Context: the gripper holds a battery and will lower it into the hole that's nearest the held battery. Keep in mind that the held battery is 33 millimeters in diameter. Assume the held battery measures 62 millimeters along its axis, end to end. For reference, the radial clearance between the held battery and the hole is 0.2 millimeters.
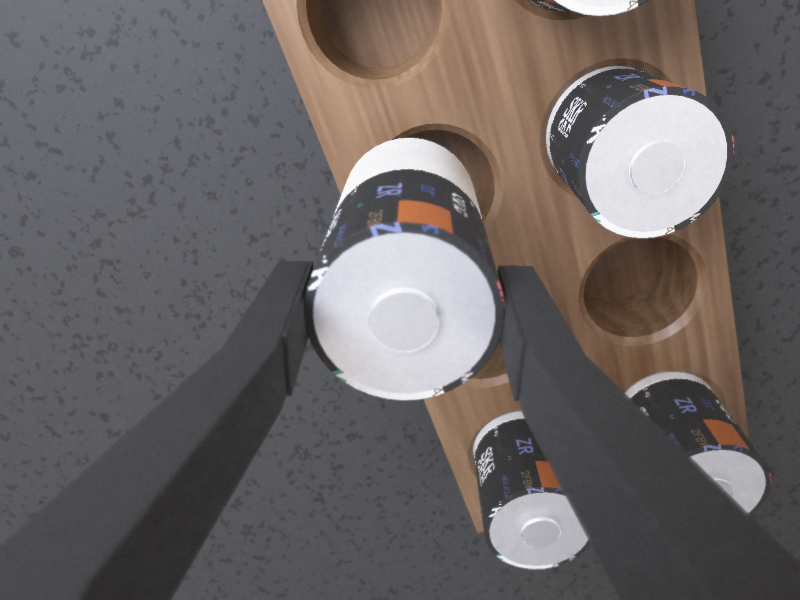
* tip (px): [409, 203]
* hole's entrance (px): [434, 192]
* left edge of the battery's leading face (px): [344, 207]
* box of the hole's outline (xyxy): [374, 131, 495, 248]
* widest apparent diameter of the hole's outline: 121 px
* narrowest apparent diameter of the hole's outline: 116 px
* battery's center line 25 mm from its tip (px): [407, 239]
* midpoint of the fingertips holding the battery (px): [404, 289]
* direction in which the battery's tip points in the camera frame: [0.03, -0.45, 0.89]
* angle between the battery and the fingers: 1 deg
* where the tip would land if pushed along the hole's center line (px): [409, 185]
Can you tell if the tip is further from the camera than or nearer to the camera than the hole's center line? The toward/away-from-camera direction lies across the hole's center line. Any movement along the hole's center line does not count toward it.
nearer
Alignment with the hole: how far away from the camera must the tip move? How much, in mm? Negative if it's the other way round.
2.4
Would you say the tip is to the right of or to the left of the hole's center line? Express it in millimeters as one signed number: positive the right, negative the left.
-6.9
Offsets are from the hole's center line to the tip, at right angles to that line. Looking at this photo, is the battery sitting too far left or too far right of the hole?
It's sitting too far left.
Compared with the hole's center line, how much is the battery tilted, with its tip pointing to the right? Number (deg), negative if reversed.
0
